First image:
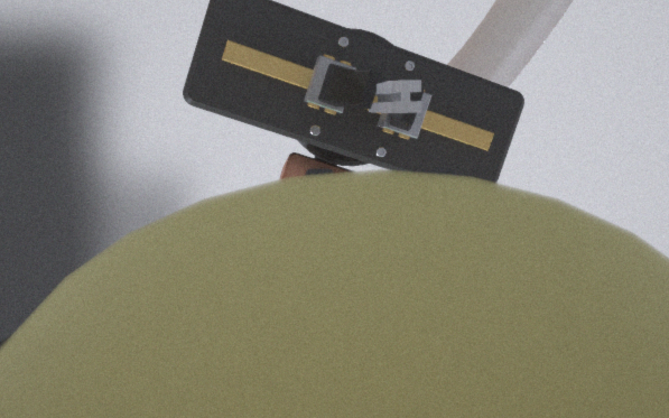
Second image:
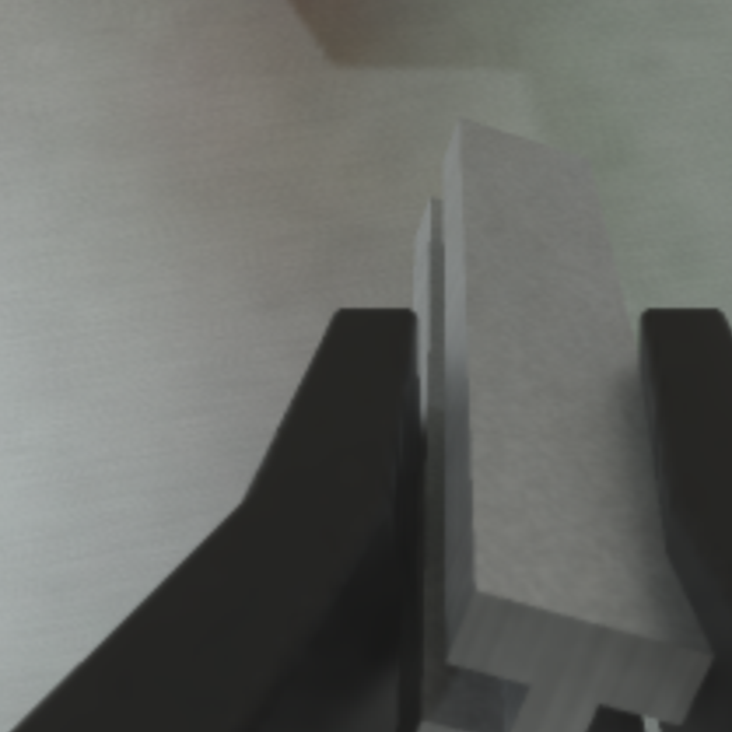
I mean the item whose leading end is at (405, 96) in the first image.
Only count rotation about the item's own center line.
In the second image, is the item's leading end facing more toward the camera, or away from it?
Away
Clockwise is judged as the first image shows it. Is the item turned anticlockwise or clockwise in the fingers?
Anticlockwise
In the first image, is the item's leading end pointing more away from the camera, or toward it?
Toward
